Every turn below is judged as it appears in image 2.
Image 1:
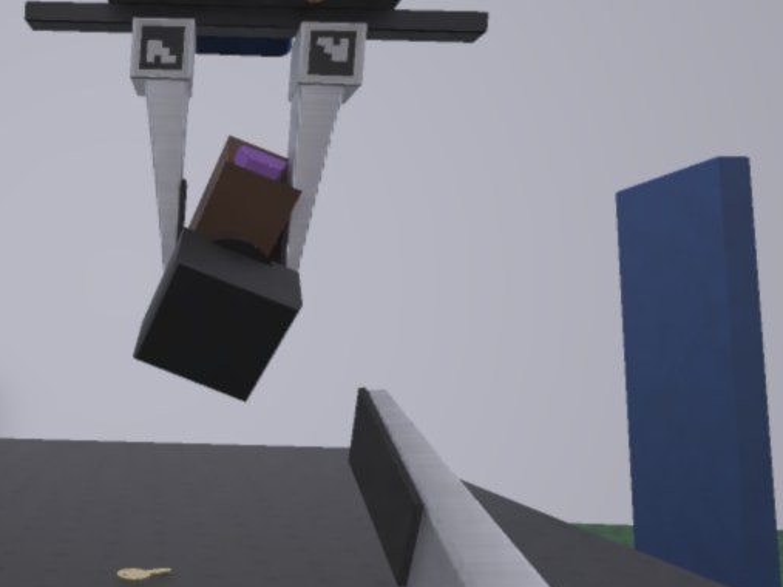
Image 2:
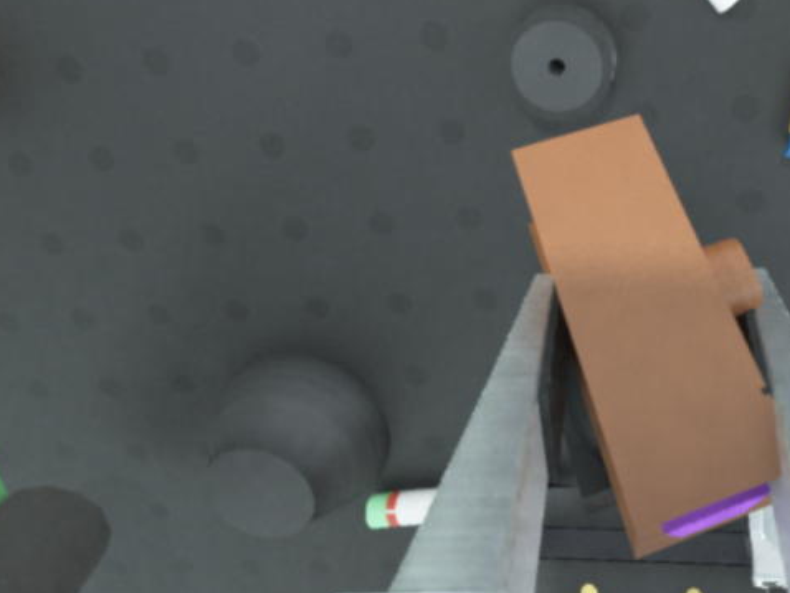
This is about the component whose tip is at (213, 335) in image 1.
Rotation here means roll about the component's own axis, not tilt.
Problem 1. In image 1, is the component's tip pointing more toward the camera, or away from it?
Toward

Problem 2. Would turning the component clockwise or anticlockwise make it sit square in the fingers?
Clockwise

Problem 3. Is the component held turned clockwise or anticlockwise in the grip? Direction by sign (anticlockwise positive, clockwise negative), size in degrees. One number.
19
